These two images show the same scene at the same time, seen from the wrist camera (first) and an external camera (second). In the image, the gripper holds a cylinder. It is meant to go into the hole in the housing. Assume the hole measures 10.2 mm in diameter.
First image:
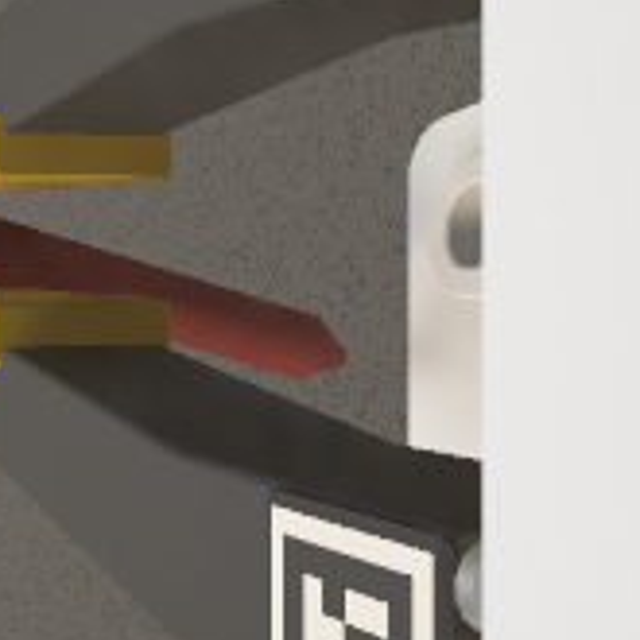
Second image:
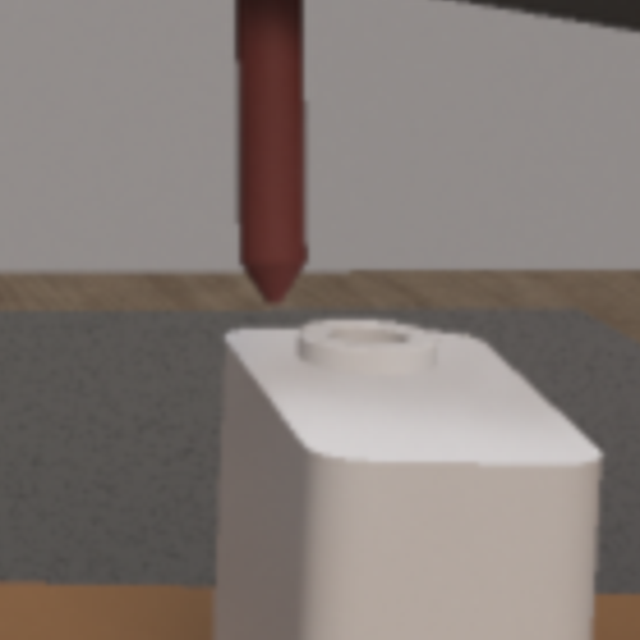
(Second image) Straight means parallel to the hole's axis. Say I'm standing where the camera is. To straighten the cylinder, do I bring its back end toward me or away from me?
Toward
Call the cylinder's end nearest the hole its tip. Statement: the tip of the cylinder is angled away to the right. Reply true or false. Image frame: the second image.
true
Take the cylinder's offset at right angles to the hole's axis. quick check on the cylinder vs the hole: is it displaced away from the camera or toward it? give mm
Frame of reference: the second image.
toward the camera, 18 mm
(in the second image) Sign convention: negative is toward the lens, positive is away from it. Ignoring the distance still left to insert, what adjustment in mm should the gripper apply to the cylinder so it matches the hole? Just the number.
18
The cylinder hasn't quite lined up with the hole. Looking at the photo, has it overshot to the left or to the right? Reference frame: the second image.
It has overshot to the left.
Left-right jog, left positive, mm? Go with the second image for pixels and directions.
-12 mm
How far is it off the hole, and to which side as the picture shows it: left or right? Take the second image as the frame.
12 mm to the left
